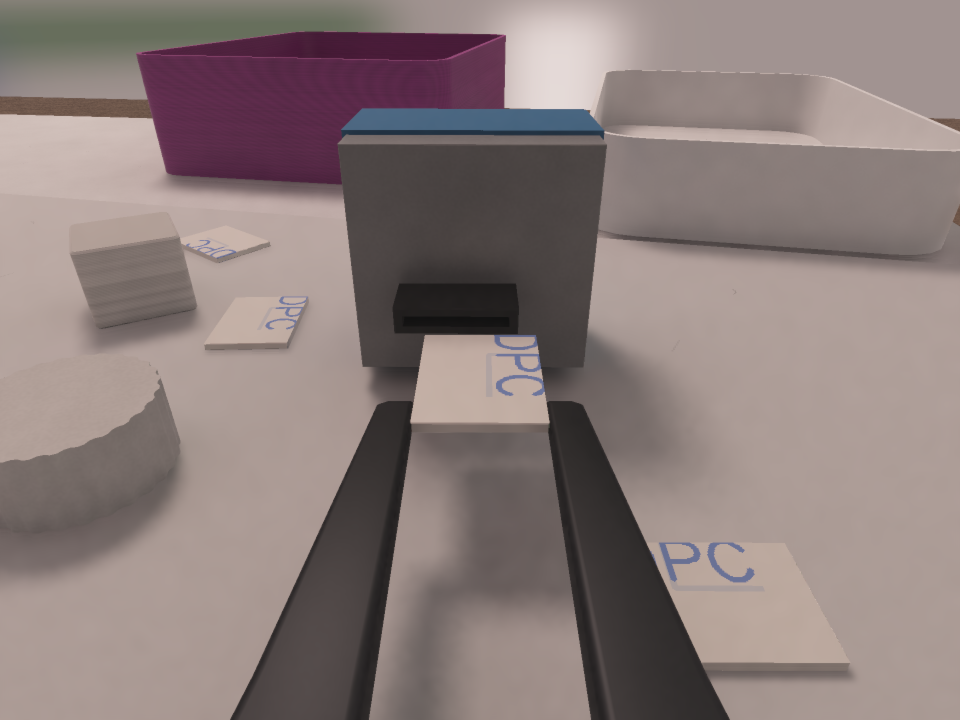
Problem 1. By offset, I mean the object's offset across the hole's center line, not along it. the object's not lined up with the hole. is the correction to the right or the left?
to the left
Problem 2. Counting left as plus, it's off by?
-5.6 mm
